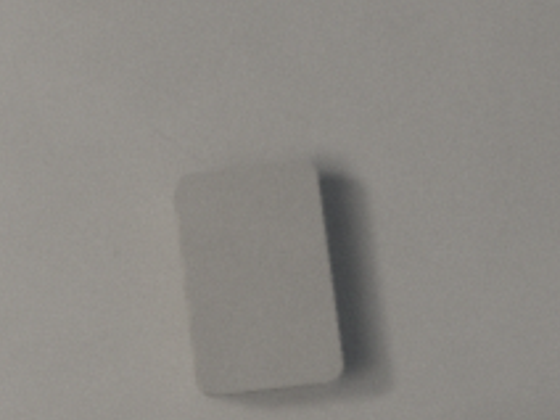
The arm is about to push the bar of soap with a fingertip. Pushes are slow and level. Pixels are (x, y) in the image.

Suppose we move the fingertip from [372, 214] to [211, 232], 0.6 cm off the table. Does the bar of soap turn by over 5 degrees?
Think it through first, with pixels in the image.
In the image, it goes mostly left.
The center of mass is at [256, 279].
The push's line passes above the center of mass.
Pushing left, above the center of mass, turns it counterclockwise.
Answer: Yes
